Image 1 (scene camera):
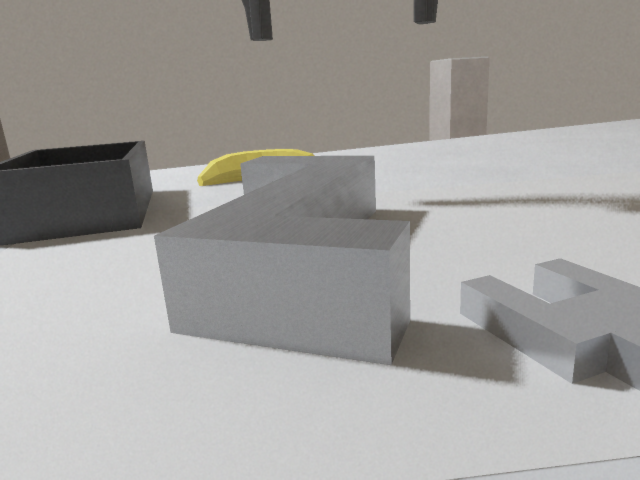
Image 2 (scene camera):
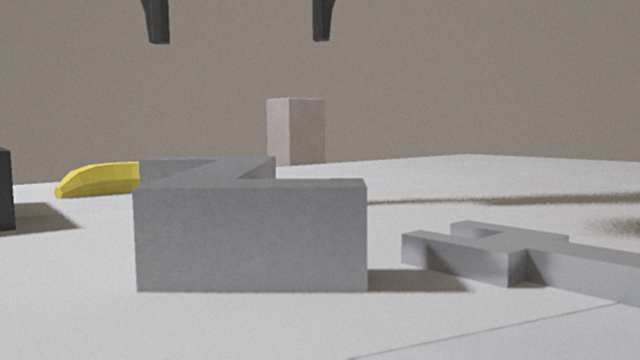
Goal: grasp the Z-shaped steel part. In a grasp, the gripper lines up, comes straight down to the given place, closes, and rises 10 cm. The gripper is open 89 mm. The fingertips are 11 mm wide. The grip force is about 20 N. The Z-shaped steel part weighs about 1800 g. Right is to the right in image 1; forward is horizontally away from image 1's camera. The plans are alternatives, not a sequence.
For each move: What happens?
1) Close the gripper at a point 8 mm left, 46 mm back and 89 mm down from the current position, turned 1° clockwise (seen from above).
It swings in the fingers, since they grip too far from its center of mass.
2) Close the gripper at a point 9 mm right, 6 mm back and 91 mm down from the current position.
A finger hits the Z-shaped steel part on the way in.
